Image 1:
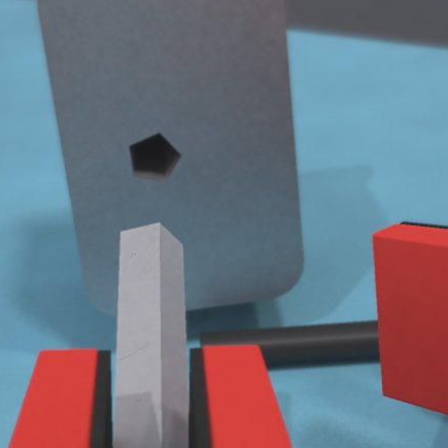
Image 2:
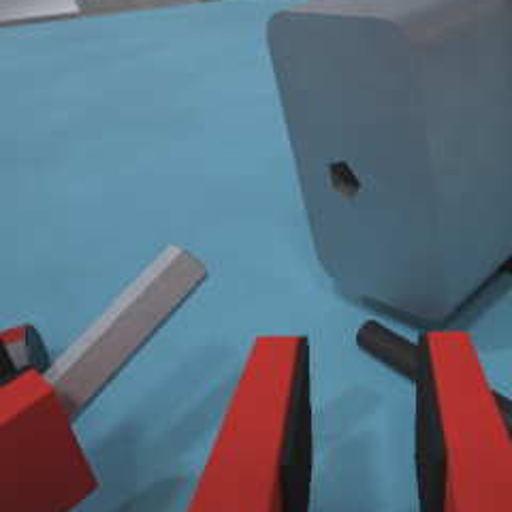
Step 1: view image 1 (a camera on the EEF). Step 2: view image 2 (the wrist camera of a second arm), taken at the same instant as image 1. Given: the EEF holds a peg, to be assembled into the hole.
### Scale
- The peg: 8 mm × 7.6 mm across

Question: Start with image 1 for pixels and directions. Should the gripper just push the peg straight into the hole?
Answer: Not yet. Tilt the peg's rear end 21 deg towards the camera, pivoting on its tip. Roll it 7 deg counterclockwise, as seen from its rear end. Move the peg 1 mm right and 1 mm away from the camera. Then push it straight in.
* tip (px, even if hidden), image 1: (148,242)
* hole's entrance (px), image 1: (153,158)
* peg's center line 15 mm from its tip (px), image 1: (148,341)
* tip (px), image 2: (192,259)
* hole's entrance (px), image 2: (344,179)
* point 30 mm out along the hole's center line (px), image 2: (217,255)
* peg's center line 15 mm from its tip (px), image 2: (122,333)
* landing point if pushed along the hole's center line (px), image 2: (340,172)
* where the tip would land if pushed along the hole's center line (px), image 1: (148,150)
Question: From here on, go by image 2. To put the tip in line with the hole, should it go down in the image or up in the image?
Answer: down
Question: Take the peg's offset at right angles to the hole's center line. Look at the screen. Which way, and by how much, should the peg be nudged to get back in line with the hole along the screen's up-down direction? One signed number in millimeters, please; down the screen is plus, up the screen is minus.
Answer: +2 mm
